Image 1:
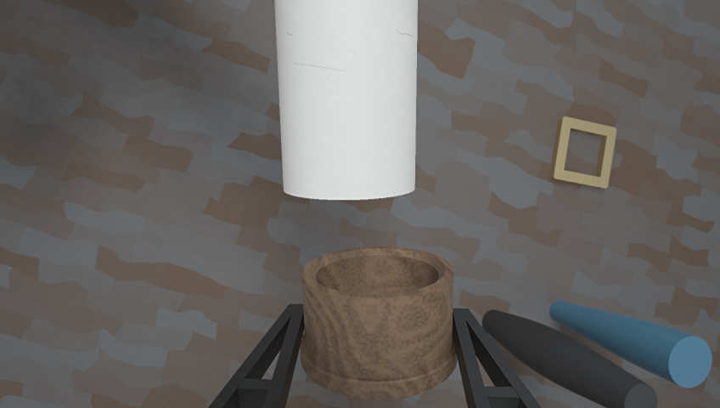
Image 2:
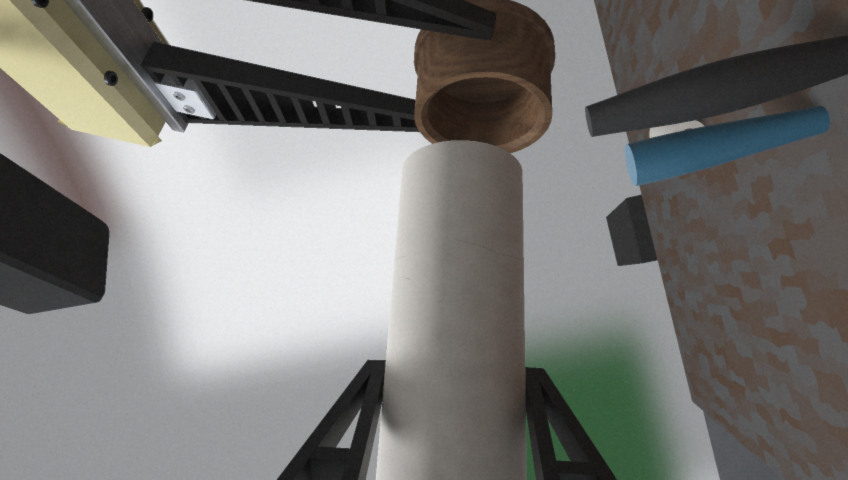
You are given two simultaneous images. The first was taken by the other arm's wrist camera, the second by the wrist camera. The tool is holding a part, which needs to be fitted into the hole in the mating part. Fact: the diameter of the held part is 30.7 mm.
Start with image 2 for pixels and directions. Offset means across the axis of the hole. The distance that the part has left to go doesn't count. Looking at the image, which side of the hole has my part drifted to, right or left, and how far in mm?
Left, 5.1 mm
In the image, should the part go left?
No
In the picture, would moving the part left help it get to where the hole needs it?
No
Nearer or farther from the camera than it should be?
nearer
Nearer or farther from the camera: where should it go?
farther
